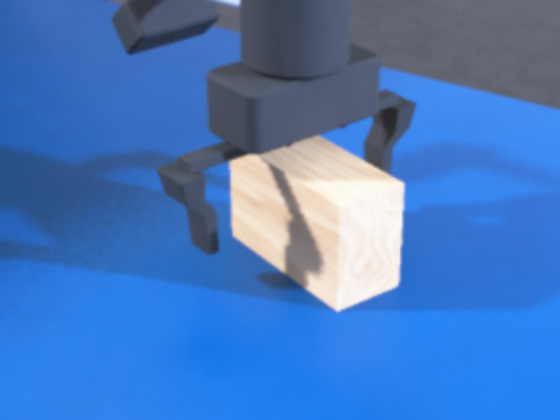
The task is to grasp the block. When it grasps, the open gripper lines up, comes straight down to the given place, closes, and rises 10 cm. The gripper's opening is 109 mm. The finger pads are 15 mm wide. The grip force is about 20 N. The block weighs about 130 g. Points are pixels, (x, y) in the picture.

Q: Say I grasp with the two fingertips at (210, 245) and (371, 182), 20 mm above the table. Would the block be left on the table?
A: No.
